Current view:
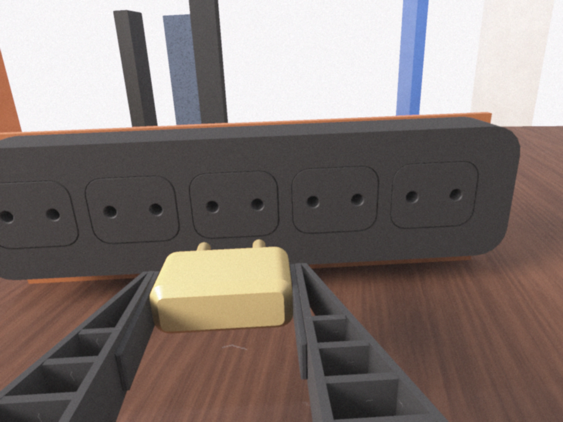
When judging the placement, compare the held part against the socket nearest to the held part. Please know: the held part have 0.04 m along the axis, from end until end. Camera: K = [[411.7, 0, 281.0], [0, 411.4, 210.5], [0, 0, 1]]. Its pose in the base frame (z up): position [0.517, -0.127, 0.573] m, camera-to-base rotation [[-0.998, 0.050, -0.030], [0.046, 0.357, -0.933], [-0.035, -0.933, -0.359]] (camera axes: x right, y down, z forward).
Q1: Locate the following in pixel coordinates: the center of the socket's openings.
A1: [235, 205]
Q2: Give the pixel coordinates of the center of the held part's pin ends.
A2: [231, 246]
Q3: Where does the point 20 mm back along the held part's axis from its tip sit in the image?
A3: [227, 274]
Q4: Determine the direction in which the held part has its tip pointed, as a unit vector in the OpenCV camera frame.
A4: [-0.05, -0.35, 0.93]
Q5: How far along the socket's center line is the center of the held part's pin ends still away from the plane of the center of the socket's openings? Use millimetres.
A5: 33.3 mm
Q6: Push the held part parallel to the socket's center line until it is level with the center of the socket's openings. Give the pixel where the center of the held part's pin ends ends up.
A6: [237, 211]
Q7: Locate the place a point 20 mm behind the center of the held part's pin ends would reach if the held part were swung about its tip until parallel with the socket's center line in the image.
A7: [227, 274]
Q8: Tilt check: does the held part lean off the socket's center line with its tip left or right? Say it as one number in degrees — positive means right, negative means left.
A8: 0
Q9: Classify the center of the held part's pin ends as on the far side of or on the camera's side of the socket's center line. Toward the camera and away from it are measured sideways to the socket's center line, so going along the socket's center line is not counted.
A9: Far side
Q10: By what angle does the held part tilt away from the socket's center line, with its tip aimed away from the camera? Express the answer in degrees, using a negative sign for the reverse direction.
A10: 0
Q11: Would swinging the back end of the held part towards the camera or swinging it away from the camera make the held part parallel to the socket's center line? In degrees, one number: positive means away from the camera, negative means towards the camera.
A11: 0
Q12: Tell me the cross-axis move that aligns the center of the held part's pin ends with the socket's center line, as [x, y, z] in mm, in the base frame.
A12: [0.7, 0.0, 2.7]
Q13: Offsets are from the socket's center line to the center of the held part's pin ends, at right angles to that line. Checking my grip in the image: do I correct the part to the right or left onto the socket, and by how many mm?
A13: Left, 1.3 mm
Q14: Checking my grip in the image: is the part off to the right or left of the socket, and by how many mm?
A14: Right, 1.3 mm
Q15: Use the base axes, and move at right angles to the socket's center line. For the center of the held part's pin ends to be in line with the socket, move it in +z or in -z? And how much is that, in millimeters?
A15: +z, 2.7 mm
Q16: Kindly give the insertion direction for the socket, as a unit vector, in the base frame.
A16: [0.00, -1.00, 0.00]
